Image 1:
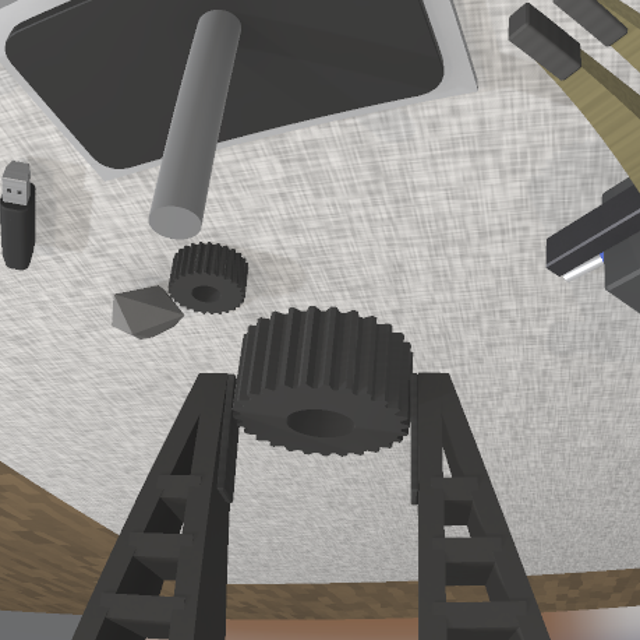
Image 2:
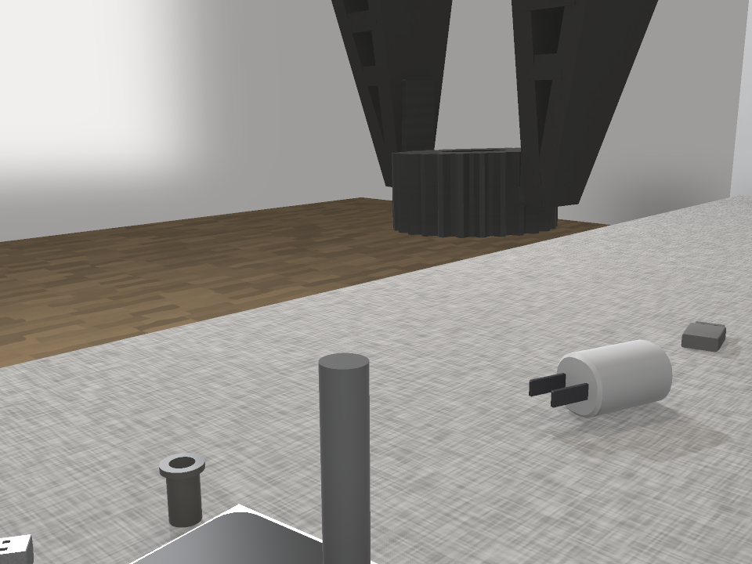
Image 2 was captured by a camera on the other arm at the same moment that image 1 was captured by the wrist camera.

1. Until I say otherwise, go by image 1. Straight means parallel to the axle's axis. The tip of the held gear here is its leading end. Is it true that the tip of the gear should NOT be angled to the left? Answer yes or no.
no
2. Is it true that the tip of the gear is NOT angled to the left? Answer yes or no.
yes
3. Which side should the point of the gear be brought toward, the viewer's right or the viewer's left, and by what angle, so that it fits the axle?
The viewer's left, 2°
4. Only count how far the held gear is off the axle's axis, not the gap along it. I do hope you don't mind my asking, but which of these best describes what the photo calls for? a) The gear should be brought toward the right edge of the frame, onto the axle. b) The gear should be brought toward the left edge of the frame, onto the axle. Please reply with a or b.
b
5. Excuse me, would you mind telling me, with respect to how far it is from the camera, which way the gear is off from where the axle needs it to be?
Too near the camera
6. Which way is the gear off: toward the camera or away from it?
Toward the camera, 12.7 mm.
